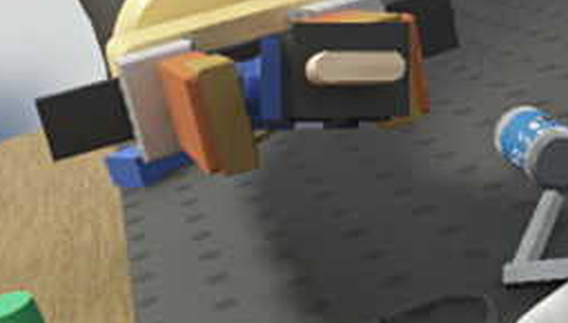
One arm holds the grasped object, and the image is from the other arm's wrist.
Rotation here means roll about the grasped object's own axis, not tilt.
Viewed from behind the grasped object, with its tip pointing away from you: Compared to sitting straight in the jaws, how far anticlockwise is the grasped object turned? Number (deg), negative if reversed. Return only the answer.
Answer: +14.6
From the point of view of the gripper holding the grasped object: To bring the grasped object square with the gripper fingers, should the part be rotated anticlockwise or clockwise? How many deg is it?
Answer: Clockwise, 14.6 degrees
